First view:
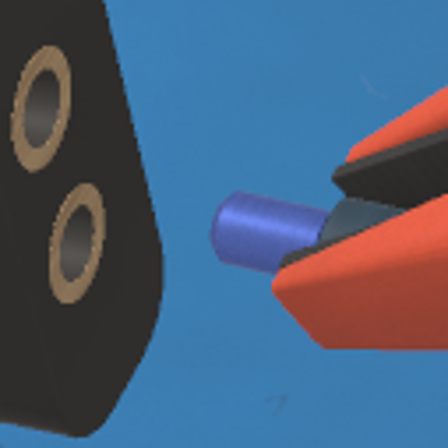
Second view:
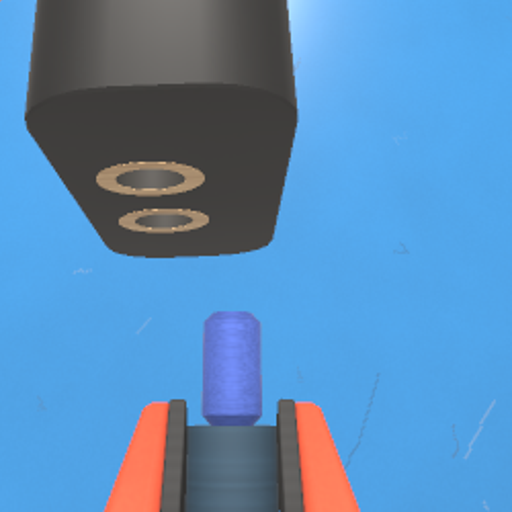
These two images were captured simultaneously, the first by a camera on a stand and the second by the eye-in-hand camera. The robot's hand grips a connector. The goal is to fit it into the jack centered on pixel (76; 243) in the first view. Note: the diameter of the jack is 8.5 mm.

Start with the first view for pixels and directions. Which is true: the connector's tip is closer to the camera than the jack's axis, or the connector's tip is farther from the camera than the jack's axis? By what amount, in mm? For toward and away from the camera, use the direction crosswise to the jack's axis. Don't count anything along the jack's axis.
9 mm farther
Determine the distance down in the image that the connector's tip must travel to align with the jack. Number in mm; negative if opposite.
5
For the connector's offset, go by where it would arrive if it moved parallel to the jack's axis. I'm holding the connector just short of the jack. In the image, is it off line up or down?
up
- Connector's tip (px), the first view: (221, 224)
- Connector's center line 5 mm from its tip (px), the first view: (263, 234)
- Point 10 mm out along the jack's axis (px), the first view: (160, 258)
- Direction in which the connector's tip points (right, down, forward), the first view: [-0.91, -0.17, 0.39]
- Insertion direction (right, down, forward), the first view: [-0.92, -0.13, 0.37]
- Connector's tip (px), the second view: (232, 313)
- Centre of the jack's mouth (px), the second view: (164, 221)
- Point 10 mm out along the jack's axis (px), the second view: (163, 292)
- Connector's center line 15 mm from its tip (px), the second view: (232, 434)
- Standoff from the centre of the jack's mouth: 13 mm
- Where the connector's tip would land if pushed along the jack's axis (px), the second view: (228, 224)
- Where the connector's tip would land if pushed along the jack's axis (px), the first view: (117, 206)
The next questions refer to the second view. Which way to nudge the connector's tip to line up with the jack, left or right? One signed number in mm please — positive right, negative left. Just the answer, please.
-10
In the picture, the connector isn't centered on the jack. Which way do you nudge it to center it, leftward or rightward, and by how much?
Leftward, 10 mm
